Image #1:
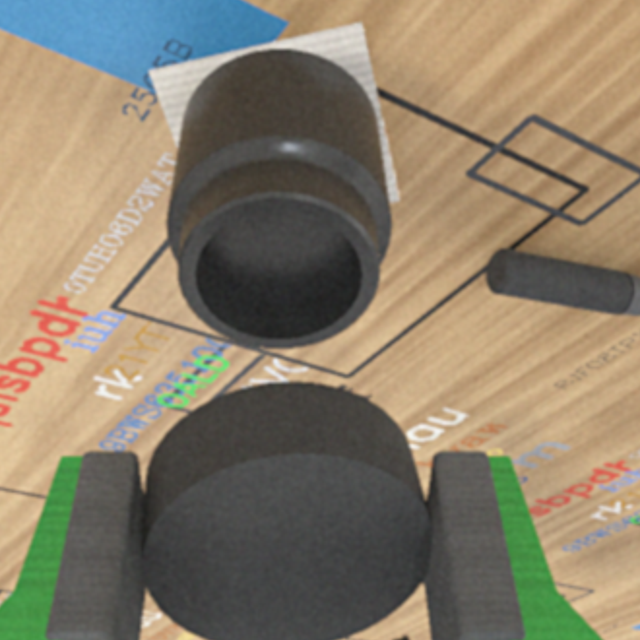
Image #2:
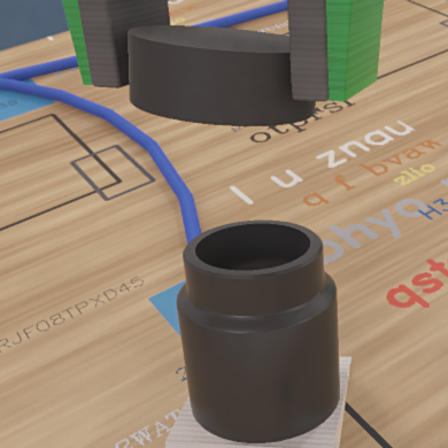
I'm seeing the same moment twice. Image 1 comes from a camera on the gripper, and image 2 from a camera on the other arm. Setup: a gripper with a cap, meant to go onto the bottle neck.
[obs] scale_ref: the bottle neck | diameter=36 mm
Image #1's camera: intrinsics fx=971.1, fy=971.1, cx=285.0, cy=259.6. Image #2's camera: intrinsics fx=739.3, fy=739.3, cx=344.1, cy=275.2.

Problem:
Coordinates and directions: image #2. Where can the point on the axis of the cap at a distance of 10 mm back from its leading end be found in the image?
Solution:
(225, 59)
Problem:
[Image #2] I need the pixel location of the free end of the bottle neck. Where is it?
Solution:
(253, 245)
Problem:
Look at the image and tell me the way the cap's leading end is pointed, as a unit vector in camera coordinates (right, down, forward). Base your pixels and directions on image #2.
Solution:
[-0.10, 0.91, 0.40]
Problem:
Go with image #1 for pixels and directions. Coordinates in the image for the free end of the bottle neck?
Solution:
(278, 278)
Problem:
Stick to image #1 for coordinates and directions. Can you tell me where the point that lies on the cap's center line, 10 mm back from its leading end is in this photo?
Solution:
(286, 535)
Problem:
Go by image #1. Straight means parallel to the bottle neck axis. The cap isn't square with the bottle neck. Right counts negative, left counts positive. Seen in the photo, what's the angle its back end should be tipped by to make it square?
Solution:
5°
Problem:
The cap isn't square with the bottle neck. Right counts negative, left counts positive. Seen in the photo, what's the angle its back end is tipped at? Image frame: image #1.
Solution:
-5°
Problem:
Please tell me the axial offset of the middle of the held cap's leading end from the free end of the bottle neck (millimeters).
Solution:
38.2 mm
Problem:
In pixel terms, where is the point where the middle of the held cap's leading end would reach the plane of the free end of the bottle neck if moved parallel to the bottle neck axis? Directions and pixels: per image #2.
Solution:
(238, 259)
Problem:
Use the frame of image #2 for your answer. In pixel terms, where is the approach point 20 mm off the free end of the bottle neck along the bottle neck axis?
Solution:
(246, 170)
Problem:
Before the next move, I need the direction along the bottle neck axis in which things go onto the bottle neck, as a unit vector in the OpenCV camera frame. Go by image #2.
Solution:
[0.02, 0.89, 0.45]
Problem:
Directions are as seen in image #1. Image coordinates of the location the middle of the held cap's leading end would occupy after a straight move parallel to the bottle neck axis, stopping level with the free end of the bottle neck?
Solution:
(281, 315)
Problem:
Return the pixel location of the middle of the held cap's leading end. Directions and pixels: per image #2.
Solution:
(224, 105)
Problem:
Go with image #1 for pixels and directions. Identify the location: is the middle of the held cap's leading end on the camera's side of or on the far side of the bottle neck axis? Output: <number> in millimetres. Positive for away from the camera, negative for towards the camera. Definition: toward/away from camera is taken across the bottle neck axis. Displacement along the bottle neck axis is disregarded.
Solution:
8.7
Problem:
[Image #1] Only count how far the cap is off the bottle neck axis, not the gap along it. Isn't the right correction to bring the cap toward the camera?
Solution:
Yes
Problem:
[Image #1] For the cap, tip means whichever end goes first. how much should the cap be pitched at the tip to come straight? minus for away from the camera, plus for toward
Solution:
+5°
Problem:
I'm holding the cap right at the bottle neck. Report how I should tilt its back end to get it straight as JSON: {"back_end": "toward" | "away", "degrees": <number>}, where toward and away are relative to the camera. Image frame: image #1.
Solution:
{"back_end": "away", "degrees": 5}
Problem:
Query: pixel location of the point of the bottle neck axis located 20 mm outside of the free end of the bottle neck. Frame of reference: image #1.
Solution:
(278, 357)
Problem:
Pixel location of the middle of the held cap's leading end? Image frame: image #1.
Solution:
(280, 483)
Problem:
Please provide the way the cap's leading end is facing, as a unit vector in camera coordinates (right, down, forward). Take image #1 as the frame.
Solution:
[-0.09, -0.55, 0.83]
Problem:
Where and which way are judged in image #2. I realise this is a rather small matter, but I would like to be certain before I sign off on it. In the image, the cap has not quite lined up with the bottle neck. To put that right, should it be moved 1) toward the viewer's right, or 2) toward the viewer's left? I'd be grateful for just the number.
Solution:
1
